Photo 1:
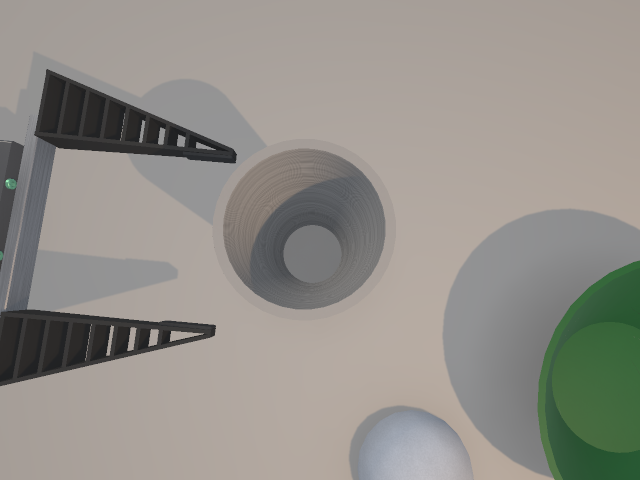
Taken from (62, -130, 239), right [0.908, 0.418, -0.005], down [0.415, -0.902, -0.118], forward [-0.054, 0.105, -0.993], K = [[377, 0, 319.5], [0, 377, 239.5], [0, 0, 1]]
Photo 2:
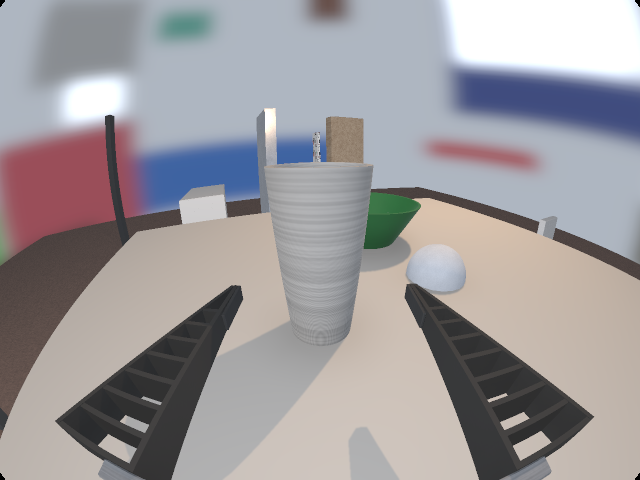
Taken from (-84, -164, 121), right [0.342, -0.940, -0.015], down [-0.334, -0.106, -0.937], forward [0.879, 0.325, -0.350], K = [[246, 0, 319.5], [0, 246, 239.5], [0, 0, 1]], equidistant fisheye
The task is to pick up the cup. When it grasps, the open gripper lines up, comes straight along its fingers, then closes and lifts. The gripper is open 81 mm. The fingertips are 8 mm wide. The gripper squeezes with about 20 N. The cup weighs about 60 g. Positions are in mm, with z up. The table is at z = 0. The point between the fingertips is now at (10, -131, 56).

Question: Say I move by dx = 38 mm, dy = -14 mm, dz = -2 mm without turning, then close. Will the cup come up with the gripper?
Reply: No.

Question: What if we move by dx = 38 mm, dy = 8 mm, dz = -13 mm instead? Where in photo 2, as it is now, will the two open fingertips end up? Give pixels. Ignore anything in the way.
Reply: (268, 277) and (392, 276)

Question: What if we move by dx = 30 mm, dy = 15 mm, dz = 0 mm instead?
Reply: (251, 263) and (383, 261)

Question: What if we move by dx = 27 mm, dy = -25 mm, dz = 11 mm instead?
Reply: (309, 258) and (451, 254)

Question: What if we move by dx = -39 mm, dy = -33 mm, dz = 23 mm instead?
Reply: (243, 316) and (503, 302)

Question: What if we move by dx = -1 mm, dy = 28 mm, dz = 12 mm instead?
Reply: (197, 263) and (351, 263)

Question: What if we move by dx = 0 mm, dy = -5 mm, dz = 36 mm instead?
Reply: (239, 224) and (425, 222)

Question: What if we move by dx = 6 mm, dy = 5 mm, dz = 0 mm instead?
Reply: (240, 284) and (395, 283)
